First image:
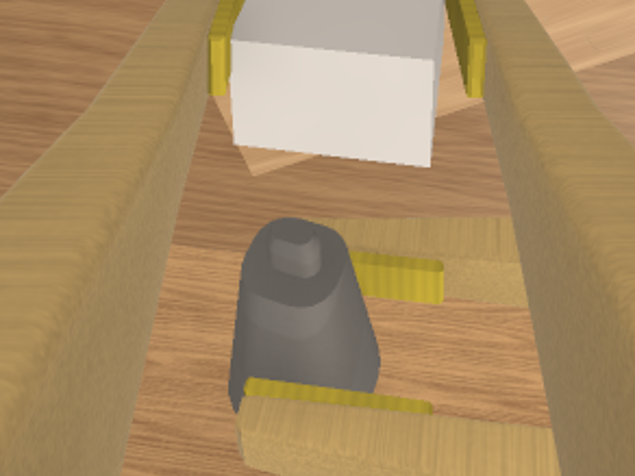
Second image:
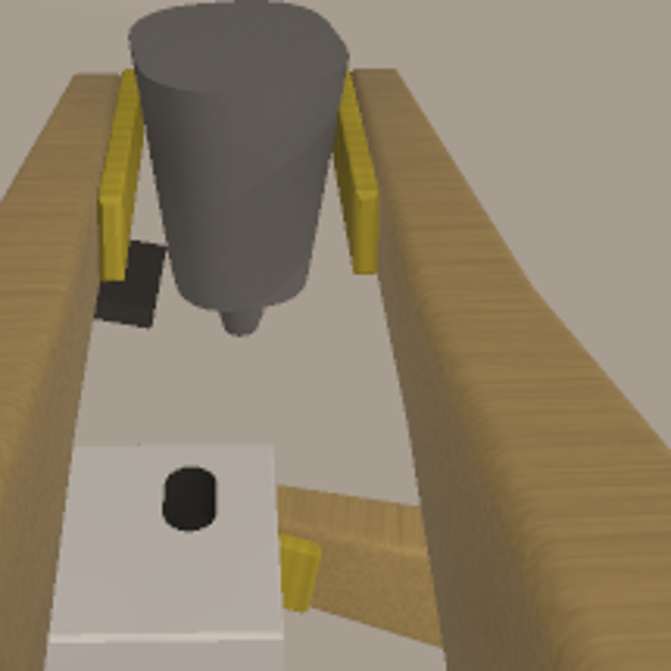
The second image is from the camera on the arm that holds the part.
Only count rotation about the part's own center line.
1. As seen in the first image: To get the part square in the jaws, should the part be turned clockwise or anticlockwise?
Anticlockwise
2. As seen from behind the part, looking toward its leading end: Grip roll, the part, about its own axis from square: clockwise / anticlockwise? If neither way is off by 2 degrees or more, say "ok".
Anticlockwise
